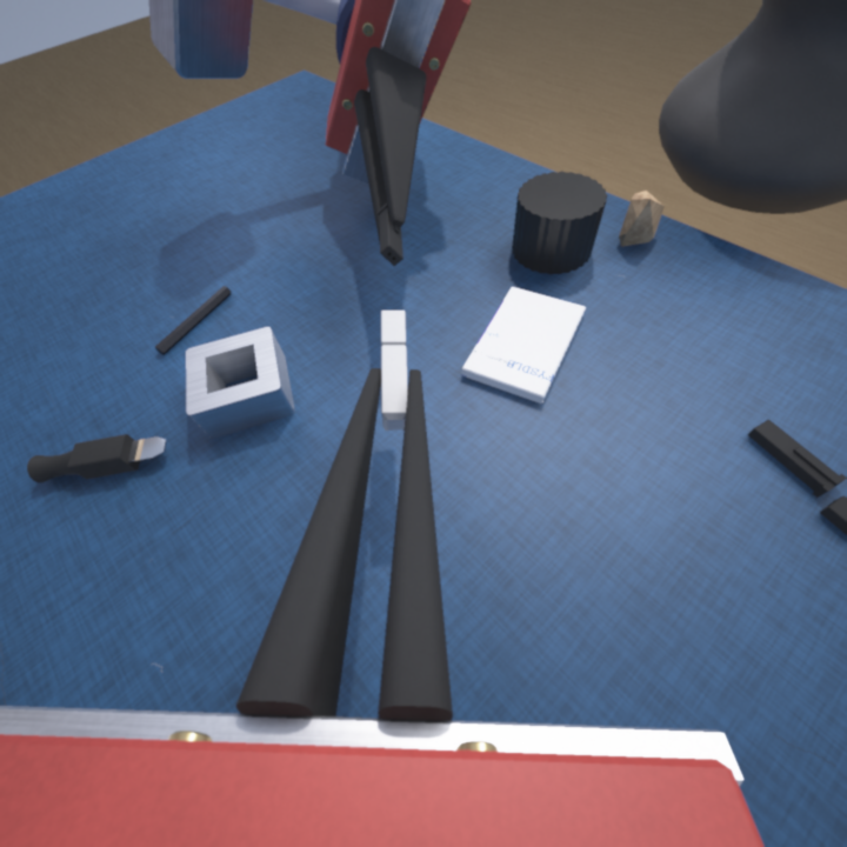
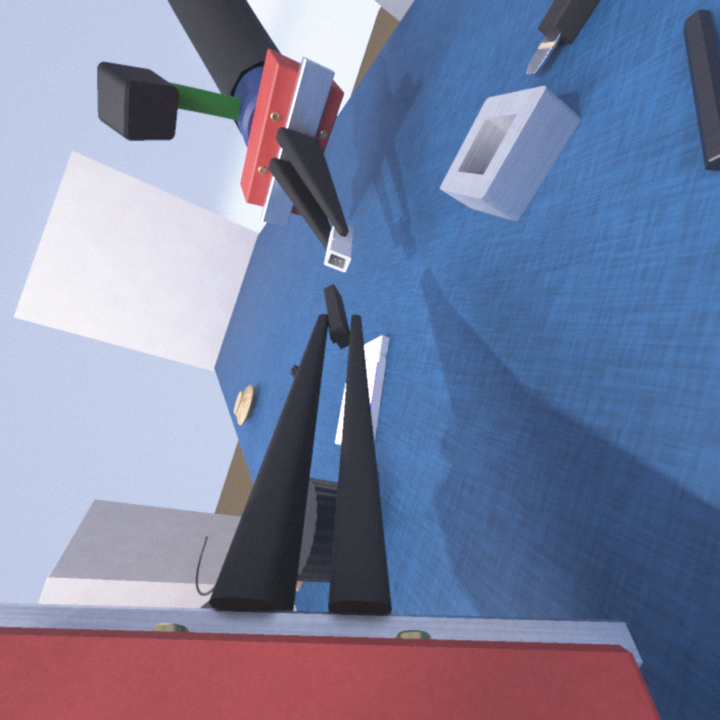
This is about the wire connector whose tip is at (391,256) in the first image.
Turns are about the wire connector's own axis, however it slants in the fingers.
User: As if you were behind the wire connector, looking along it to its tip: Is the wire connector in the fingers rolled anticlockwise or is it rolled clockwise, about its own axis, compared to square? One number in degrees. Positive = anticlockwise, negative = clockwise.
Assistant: 25
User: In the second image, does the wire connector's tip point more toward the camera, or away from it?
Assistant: Away
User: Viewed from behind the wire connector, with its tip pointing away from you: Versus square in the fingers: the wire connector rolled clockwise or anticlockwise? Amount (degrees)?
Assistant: 25° anticlockwise
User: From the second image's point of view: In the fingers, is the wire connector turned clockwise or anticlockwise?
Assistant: Anticlockwise
